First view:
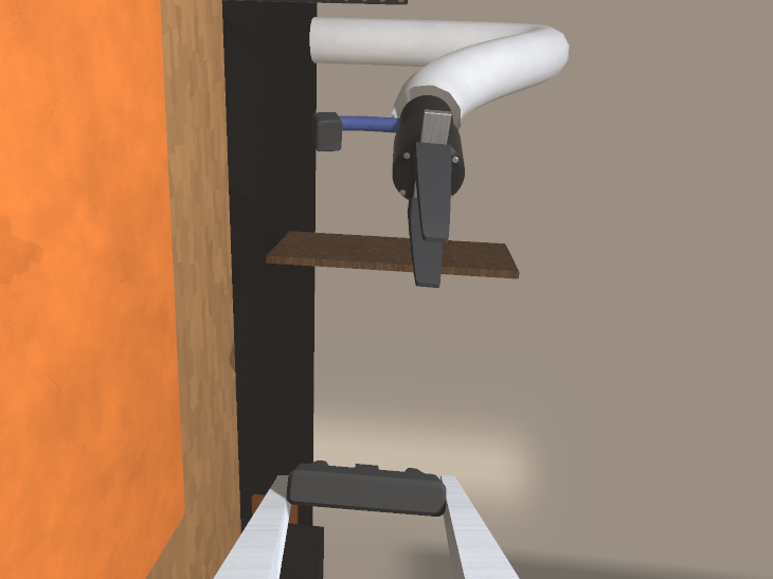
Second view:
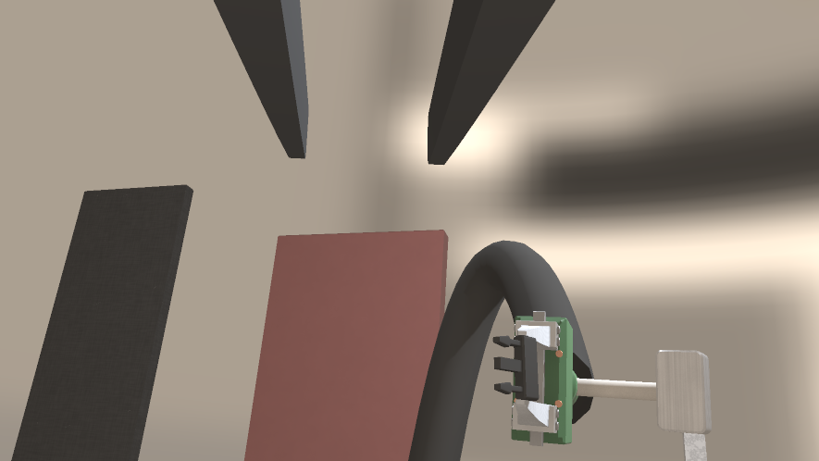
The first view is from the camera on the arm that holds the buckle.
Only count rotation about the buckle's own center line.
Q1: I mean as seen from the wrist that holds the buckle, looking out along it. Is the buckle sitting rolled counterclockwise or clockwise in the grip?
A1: Clockwise
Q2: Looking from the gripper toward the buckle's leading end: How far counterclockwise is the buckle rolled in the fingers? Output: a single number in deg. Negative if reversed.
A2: -5
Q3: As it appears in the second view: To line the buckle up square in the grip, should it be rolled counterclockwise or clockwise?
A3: Clockwise
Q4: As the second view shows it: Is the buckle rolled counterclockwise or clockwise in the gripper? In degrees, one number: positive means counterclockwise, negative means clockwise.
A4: 5
